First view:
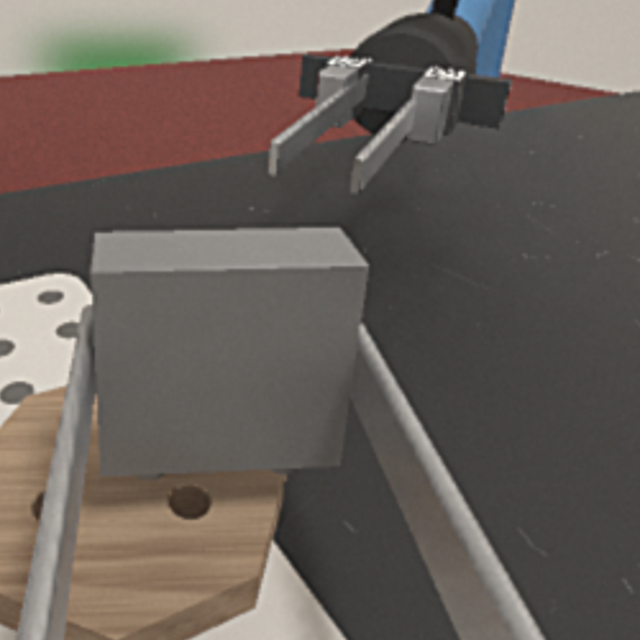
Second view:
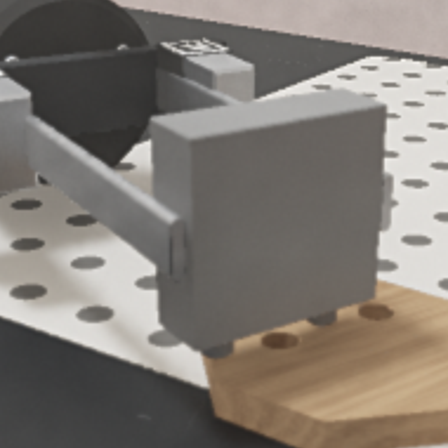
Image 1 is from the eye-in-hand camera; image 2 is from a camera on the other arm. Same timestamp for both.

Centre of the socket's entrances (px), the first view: [122, 502]
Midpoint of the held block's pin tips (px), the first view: [215, 465]
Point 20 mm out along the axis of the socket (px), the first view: [119, 430]
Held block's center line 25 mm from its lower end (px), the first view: [219, 372]
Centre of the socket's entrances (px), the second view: [329, 325]
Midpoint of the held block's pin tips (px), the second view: [270, 335]
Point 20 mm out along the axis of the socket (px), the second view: [332, 251]
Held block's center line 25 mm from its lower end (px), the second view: [271, 236]
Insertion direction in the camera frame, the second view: [-0.04, 0.90, 0.44]
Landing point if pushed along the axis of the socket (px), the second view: [269, 354]
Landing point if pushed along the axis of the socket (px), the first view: [214, 482]
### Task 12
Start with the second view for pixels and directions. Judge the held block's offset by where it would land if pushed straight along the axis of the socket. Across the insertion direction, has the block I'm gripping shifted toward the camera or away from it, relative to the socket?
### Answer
It has shifted toward the camera.
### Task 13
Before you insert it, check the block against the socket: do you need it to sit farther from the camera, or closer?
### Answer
Farther
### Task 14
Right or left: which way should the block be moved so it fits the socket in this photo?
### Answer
right
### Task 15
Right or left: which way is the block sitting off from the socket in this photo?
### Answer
left
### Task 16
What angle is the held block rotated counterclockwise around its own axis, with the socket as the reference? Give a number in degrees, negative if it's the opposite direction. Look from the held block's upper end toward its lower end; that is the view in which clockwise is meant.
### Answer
1.5
